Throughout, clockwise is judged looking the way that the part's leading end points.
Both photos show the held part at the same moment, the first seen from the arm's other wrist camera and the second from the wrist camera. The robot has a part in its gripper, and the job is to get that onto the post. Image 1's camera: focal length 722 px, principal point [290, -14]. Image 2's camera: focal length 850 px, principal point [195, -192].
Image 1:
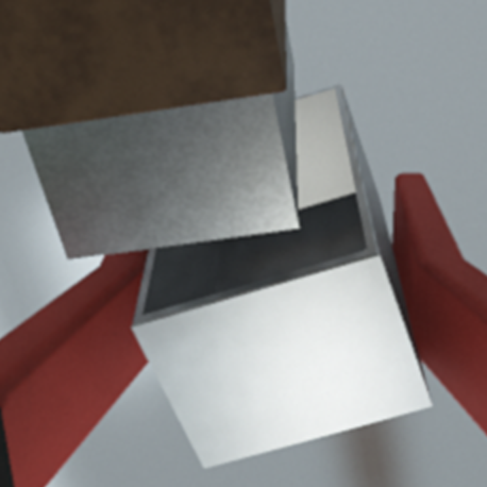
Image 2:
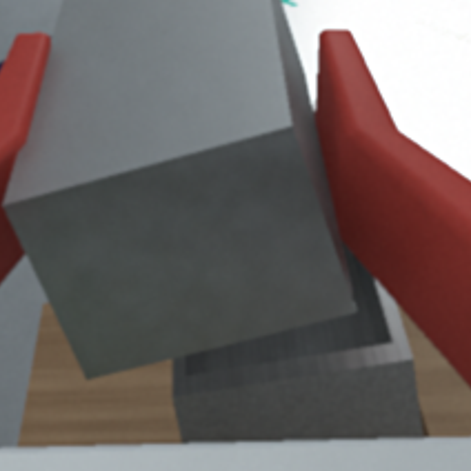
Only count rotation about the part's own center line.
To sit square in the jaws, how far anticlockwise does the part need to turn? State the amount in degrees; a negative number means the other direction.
1
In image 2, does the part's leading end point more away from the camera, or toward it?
Away
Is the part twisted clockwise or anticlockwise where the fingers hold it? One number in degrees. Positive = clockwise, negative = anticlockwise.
1
